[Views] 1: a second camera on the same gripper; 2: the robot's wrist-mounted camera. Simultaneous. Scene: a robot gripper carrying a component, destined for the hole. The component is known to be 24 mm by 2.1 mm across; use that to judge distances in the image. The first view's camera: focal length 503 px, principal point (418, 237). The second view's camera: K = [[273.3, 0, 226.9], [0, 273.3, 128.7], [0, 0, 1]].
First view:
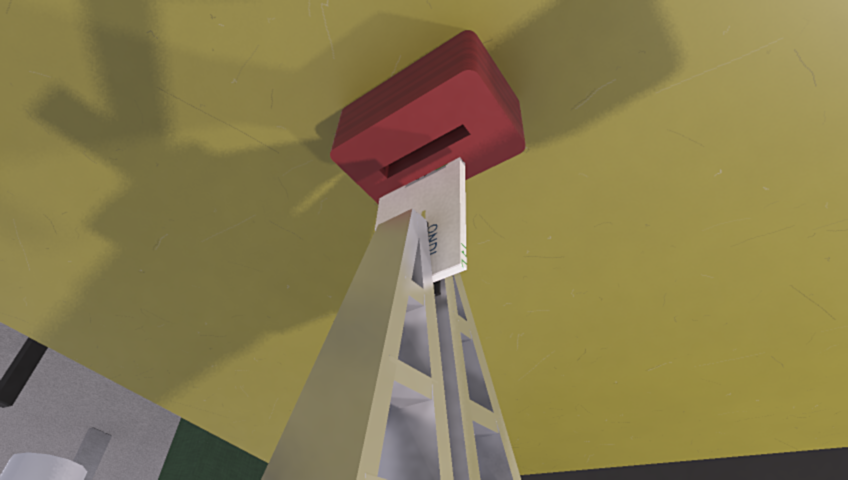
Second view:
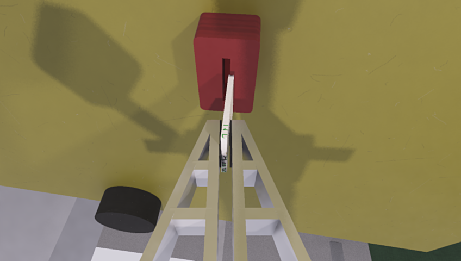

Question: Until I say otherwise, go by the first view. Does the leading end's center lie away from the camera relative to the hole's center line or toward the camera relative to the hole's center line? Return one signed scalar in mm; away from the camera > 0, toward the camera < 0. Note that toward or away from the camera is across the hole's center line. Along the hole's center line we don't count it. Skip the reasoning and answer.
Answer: +4
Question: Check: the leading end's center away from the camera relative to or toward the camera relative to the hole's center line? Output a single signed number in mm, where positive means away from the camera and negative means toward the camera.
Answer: +4
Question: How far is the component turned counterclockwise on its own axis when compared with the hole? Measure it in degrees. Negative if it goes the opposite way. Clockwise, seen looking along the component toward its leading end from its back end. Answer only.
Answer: 0
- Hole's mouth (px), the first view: (423, 152)
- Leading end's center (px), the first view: (420, 180)
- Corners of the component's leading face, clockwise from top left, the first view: (379, 197), (459, 156), (464, 162), (384, 202)
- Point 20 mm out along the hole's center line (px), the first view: (418, 209)
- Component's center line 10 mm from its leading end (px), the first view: (418, 209)
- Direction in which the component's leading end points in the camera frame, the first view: [0.05, -0.74, 0.67]
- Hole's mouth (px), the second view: (226, 81)
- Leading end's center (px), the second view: (230, 95)
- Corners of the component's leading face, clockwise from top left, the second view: (228, 74), (233, 74), (232, 113), (228, 113)
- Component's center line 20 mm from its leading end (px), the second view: (226, 131)
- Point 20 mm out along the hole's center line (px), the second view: (221, 114)
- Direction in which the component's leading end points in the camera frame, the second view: [0.09, -0.79, 0.61]
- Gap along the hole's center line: 6 mm
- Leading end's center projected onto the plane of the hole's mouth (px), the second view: (231, 85)
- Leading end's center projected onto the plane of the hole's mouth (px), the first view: (421, 163)
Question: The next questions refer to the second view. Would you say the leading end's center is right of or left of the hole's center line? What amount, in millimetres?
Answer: Right, 3 mm
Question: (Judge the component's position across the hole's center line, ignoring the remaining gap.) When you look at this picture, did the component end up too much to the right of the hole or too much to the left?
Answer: right
